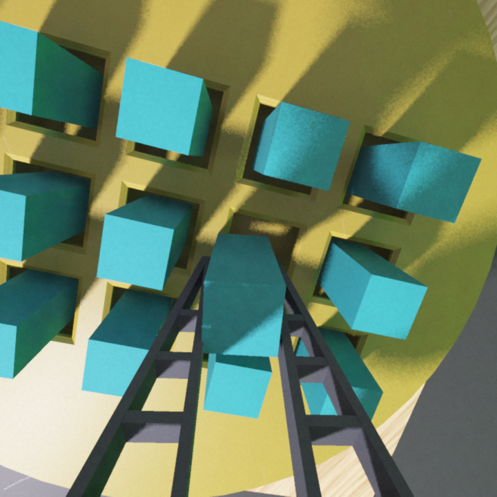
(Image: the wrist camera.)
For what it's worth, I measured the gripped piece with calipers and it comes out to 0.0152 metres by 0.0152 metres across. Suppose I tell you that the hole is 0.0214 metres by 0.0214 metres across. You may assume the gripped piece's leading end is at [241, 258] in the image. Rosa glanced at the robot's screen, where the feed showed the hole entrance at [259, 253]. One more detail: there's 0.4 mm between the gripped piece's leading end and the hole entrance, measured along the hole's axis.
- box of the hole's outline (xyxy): [218, 212, 301, 291]
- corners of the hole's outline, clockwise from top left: [234, 212], [301, 228], [282, 291], [218, 277]
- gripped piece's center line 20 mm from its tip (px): [241, 281]
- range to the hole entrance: 10.0 cm
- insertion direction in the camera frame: [-0.06, -0.27, 0.96]
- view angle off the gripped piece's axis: 17 degrees
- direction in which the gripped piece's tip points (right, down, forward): [-0.03, -0.26, 0.96]
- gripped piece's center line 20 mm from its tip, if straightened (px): [243, 282]
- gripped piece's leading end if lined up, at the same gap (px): [259, 254]
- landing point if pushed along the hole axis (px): [241, 258]
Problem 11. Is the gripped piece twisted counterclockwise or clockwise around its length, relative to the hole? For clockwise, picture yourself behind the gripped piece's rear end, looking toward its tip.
counterclockwise
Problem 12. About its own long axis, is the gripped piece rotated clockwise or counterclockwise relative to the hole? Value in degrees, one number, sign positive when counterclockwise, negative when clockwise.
9
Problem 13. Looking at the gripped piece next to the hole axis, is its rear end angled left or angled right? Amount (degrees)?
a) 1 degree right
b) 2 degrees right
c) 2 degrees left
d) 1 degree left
c
